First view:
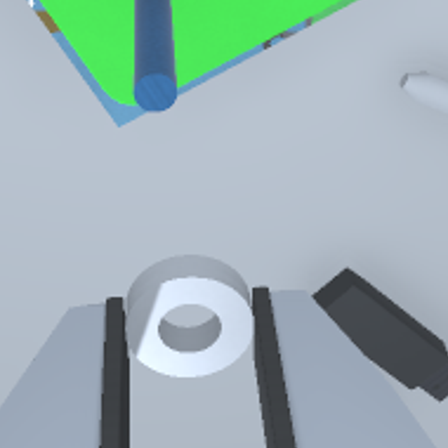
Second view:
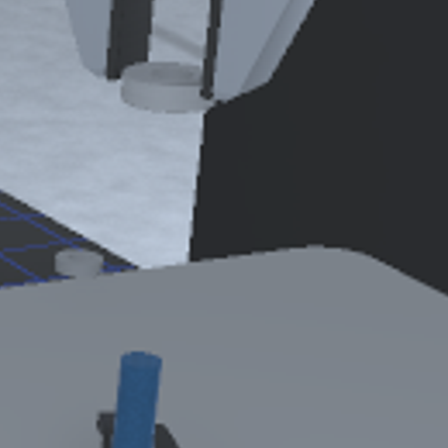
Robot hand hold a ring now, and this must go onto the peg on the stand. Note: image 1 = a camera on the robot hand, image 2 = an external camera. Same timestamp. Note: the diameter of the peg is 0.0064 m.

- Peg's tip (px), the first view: [155, 93]
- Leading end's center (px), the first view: [188, 303]
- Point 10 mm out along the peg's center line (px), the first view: [156, 127]
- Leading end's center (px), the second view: [167, 100]
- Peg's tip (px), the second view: [141, 359]
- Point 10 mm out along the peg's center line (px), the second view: [147, 301]
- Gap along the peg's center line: 41 mm
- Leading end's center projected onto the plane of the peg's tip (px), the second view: [142, 345]
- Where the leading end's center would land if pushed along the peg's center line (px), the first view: [176, 123]
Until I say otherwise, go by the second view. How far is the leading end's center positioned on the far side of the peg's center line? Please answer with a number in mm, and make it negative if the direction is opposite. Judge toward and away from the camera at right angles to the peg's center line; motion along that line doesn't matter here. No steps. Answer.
6
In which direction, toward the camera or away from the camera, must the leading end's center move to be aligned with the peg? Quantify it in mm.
6 mm toward
